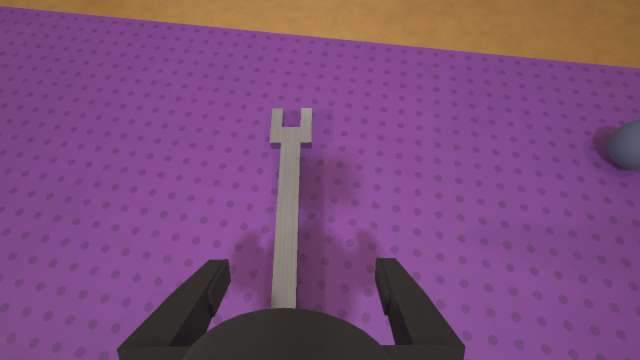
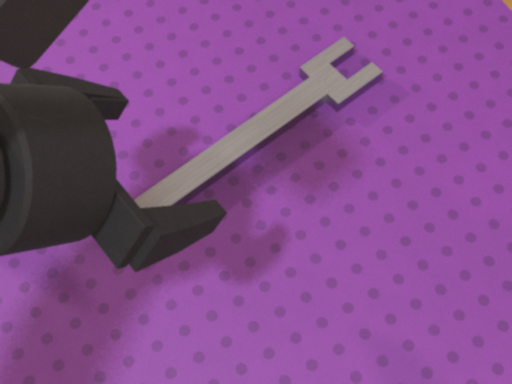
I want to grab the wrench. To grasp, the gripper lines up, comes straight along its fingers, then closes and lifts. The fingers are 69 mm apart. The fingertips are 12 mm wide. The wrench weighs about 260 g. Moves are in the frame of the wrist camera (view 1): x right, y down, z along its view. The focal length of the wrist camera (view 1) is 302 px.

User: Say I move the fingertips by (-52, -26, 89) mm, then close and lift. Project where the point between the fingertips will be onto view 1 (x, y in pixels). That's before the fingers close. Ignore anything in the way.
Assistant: (241, 200)

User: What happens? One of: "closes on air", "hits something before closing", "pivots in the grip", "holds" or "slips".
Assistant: hits something before closing
